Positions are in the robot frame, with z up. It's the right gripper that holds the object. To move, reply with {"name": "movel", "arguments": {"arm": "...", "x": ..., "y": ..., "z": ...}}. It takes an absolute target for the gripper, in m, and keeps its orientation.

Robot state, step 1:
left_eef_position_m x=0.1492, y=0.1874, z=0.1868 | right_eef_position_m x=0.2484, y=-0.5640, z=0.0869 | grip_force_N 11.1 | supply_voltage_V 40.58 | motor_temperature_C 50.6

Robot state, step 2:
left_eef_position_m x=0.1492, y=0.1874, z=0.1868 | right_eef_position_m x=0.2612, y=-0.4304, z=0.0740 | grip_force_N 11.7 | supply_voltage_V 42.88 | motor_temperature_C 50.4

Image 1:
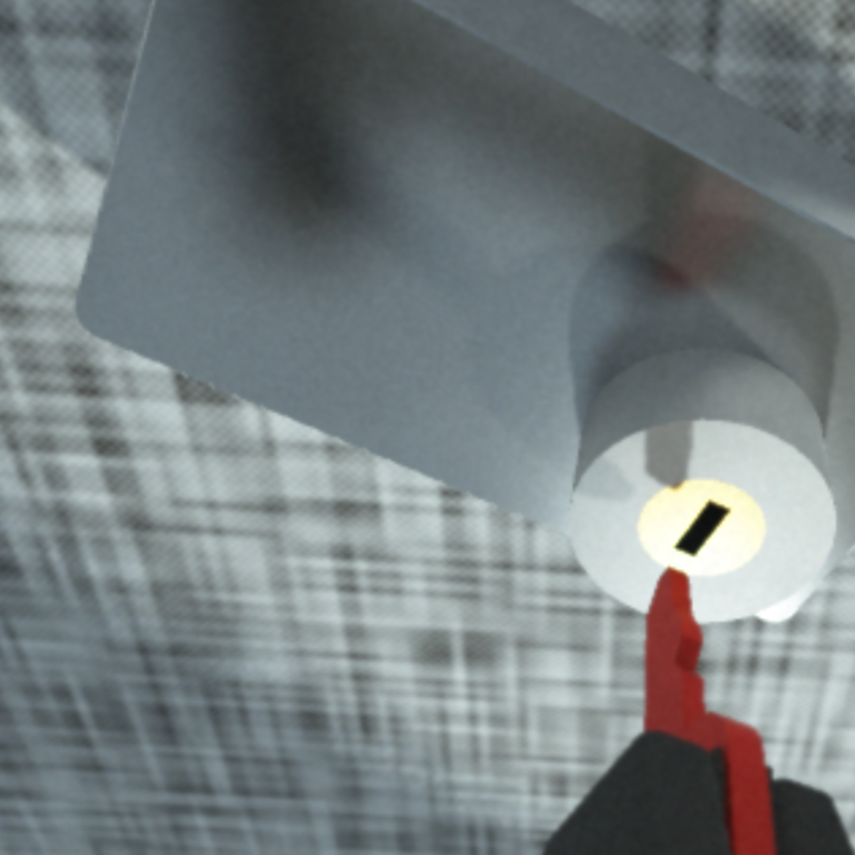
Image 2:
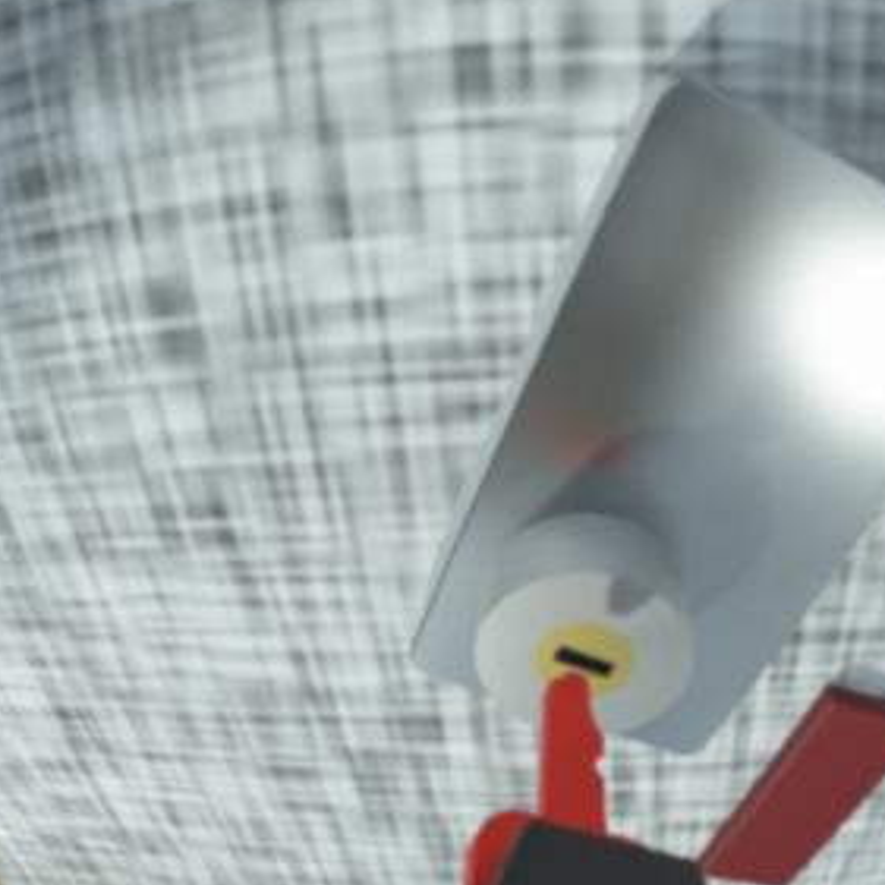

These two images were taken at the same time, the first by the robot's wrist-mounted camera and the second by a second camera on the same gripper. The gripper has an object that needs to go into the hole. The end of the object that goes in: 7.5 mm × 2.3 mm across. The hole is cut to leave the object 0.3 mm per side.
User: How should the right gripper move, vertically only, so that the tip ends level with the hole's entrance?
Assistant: {"name": "movel", "arguments": {"arm": "right", "x": 0.2612, "y": -0.4304, "z": 0.0676}}

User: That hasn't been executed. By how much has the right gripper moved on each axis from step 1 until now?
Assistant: x=0.0128, y=0.1336, z=-0.0129
